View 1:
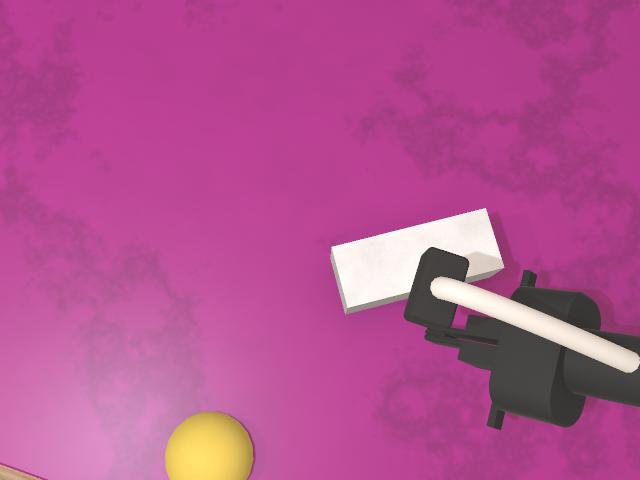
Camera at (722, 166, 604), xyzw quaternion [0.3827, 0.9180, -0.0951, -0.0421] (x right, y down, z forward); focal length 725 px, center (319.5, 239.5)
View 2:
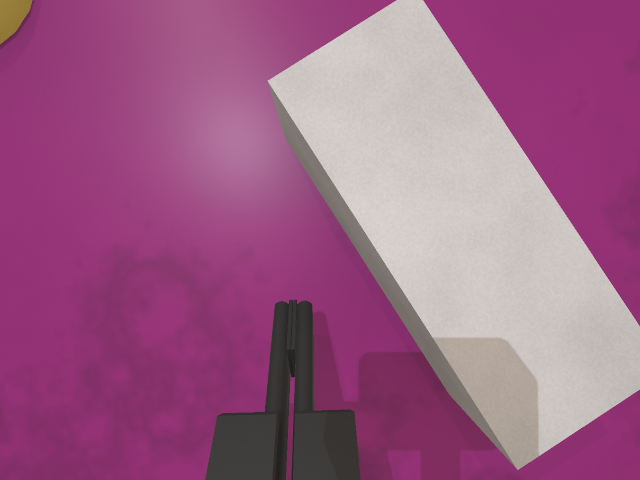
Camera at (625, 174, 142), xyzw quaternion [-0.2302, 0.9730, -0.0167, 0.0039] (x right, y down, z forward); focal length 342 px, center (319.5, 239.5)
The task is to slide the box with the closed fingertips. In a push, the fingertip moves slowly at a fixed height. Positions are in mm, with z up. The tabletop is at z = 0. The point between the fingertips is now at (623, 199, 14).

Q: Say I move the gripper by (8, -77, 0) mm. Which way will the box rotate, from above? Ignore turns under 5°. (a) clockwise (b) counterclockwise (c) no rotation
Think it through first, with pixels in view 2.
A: The push goes from (294, 315) to (366, 122).
In view 2, it goes mostly up.
The center of mass is at (435, 229). Projected to the push's height, it's at (426, 231).
The push's line passes left of the center of mass.
Pushing up, left of the center of mass, turns it clockwise.
Answer: a
